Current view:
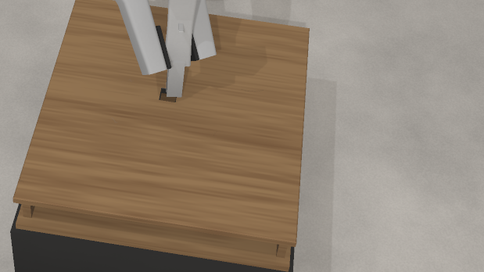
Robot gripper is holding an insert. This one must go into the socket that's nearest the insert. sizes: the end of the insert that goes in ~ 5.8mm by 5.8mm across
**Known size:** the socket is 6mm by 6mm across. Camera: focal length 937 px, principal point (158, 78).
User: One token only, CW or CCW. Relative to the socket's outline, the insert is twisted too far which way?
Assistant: CCW
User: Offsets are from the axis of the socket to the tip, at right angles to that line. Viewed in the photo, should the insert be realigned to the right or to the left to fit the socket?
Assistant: Left
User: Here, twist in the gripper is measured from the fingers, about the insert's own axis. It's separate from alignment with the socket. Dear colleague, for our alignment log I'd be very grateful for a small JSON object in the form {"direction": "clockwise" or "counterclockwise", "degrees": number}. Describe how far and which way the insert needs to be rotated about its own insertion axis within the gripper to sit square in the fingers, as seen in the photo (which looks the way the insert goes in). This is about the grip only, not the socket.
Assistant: {"direction": "counterclockwise", "degrees": 23}
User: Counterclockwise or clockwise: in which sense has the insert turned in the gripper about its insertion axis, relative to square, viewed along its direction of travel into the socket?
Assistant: Clockwise
